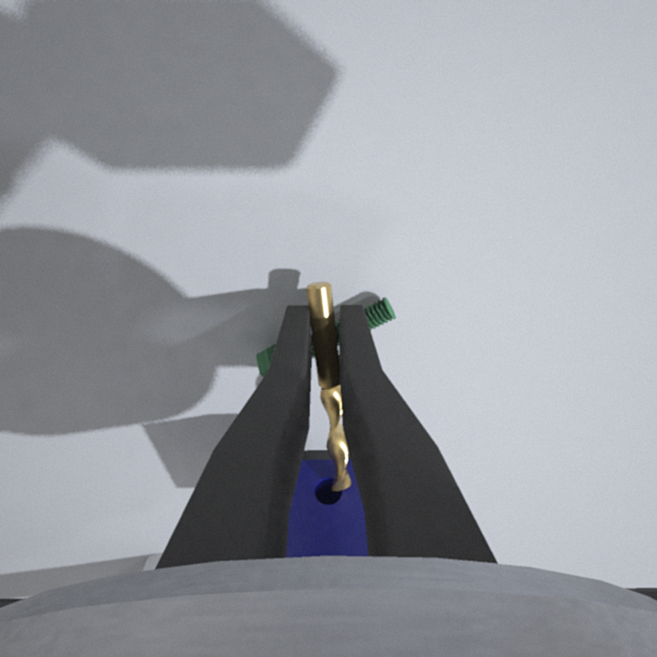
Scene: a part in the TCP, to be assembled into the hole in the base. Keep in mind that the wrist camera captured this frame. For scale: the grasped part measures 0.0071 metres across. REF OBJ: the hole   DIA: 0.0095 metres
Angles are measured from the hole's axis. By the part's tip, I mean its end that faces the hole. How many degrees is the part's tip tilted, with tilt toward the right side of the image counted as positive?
6.7°

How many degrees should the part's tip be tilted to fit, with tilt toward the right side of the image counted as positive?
-6.7°

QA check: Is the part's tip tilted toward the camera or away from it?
The tip is tilted 20.2° toward the camera.

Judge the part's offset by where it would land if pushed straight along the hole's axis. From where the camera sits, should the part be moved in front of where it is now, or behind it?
in front

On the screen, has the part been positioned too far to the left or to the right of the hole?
It has been positioned too far to the right.

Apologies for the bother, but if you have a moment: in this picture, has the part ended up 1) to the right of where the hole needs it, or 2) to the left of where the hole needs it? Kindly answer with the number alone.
1

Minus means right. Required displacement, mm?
4.5 mm
